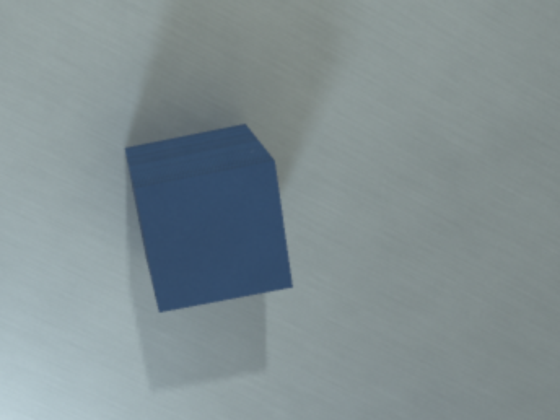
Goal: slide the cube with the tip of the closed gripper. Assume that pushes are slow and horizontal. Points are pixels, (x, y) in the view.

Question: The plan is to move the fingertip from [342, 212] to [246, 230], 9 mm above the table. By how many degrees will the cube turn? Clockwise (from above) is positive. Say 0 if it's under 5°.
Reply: 21
